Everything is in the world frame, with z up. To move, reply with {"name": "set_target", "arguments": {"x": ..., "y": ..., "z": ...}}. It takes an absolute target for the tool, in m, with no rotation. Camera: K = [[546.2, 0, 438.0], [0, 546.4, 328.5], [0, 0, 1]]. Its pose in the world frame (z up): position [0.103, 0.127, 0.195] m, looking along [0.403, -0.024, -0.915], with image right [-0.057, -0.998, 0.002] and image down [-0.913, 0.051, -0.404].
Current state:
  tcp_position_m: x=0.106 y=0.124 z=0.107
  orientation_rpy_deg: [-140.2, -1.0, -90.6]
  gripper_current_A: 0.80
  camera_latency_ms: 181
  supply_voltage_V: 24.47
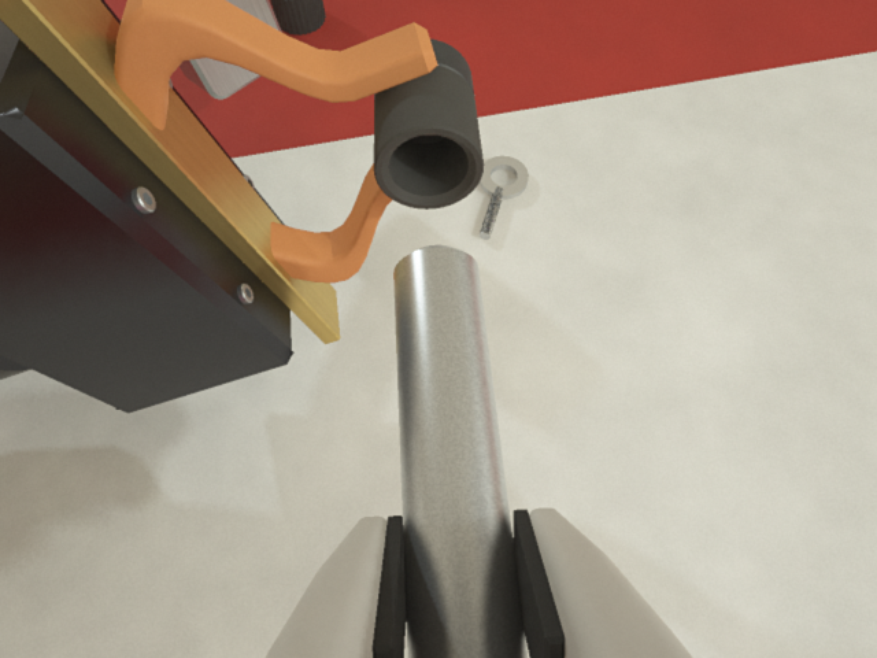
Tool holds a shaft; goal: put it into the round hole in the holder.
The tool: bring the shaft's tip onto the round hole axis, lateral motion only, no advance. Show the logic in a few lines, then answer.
Now at x=0.106 y=0.124 z=0.107
Move by x=0.000 y=0.000 z=0.004
x: 0.106 + 0.000 = 0.106
y: 0.124 + 0.000 = 0.124
z: 0.107 + 0.004 = 0.111
=> {"name": "set_target", "arguments": {"x": 0.106, "y": 0.124, "z": 0.111}}
